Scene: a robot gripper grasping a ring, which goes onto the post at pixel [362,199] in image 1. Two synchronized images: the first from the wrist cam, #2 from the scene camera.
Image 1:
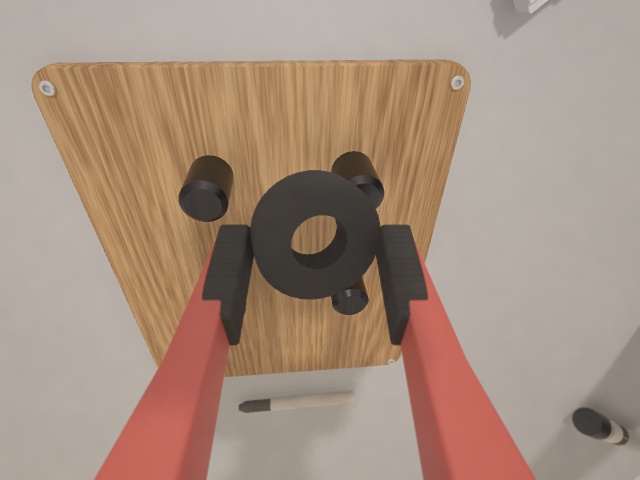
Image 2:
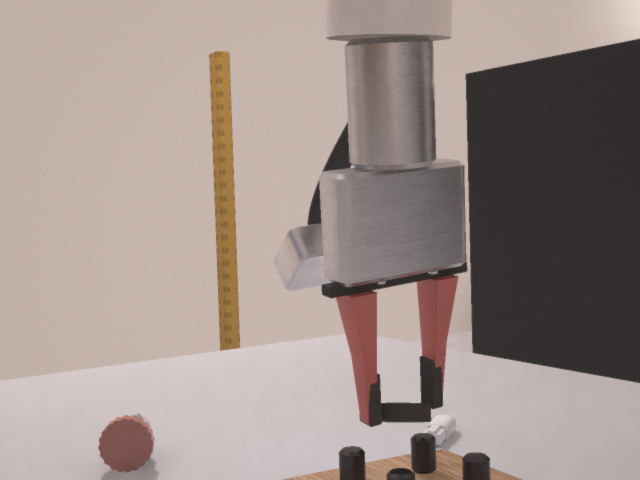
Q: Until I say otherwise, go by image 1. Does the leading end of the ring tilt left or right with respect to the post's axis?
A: Left

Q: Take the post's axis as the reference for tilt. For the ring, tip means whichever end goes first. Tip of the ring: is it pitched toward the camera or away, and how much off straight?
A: Away, 11°

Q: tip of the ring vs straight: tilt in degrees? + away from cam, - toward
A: +11°

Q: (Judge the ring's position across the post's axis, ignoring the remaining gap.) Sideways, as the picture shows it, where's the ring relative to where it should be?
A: Too far left
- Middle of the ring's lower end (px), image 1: (310, 229)
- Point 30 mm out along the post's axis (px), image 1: (387, 264)
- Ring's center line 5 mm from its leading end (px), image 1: (315, 236)
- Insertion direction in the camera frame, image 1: [-0.09, -0.61, 0.79]
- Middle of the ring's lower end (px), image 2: (400, 421)
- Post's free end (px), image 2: (423, 435)
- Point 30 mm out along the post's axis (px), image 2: (421, 383)
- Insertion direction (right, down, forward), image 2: [0.03, 1.00, 0.04]
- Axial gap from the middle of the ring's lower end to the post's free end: 11.1 mm
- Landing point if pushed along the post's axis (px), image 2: (401, 440)
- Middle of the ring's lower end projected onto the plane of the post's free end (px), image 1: (308, 208)

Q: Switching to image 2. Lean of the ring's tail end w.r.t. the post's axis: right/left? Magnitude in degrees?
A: Right, 1°

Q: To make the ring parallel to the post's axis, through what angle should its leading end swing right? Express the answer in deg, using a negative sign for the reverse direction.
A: 1
